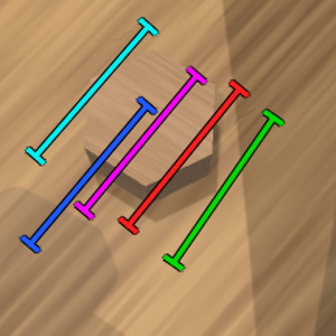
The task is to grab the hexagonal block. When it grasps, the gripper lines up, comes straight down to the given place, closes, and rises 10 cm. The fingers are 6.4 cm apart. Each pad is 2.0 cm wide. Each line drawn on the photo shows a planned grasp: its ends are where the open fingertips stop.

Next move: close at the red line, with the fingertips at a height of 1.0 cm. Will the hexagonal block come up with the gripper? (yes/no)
yes
